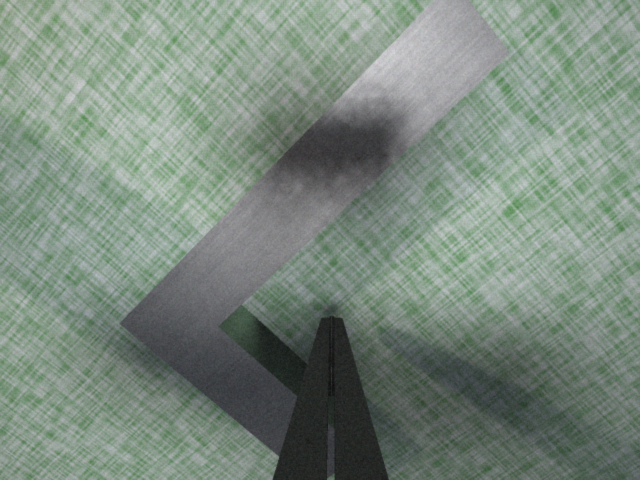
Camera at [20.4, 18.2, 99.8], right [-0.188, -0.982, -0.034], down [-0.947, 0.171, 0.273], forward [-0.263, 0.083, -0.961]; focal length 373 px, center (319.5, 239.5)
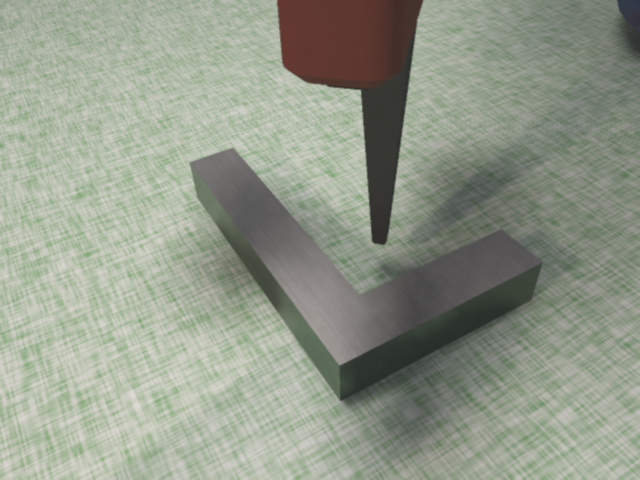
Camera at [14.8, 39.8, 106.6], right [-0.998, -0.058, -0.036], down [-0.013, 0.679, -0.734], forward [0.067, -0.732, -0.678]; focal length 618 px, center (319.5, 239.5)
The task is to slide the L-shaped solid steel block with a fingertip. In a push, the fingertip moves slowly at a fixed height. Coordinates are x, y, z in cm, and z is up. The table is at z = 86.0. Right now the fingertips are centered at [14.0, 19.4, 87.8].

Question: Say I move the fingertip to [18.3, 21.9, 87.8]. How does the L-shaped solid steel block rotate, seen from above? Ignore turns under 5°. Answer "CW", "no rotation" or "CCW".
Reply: no rotation

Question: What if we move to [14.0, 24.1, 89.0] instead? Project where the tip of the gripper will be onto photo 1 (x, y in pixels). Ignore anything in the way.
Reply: [195, 362]

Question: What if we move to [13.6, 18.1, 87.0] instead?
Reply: [367, 318]
